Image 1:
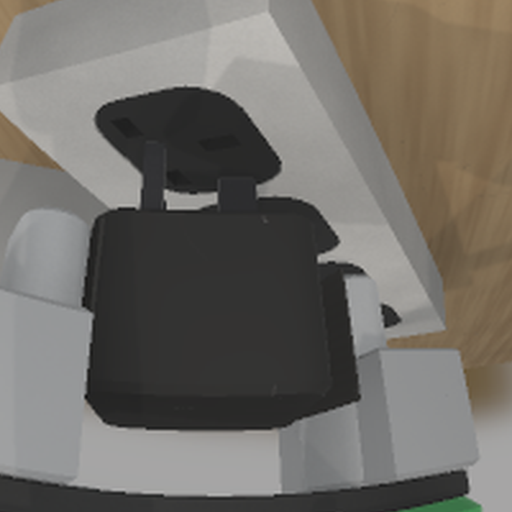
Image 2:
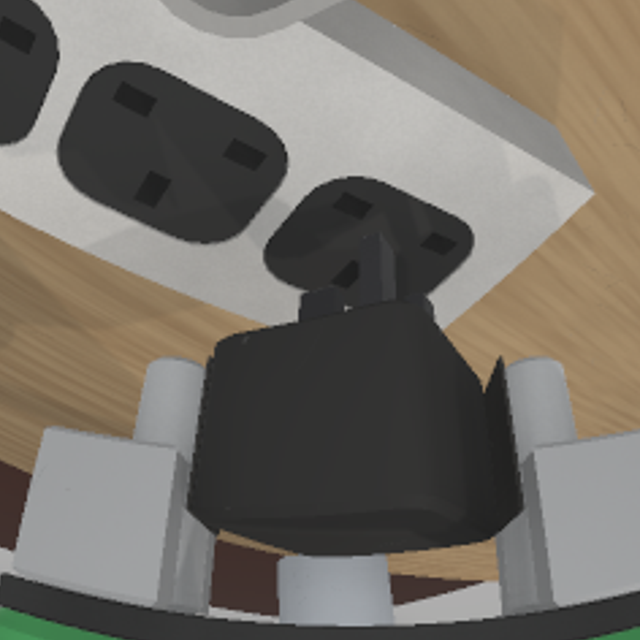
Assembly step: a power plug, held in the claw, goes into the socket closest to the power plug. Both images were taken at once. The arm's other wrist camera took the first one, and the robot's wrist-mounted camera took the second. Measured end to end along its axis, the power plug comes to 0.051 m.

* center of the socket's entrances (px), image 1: (189, 148)
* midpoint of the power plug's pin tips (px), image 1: (201, 181)
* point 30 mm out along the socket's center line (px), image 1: (167, 273)
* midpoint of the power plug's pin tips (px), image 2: (355, 284)
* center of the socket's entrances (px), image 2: (370, 254)
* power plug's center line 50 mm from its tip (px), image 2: (355, 533)
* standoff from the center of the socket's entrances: 7.5 mm
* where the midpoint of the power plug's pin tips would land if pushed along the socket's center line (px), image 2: (352, 257)
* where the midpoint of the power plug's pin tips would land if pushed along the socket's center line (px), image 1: (205, 153)
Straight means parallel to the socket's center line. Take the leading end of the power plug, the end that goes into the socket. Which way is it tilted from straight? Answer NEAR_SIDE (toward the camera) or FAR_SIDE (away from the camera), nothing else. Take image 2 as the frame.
NEAR_SIDE
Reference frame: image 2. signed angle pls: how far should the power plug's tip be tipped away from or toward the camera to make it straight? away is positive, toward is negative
+6°
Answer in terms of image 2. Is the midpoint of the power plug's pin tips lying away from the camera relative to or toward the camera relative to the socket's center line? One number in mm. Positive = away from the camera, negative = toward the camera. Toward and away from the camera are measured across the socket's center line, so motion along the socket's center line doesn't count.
0.4
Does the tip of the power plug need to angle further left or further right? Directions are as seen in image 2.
Further left
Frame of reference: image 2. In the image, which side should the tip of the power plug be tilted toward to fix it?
Left
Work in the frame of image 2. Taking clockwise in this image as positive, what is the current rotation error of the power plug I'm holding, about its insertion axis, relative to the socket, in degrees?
+30°
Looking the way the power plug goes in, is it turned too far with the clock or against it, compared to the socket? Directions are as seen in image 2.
With it
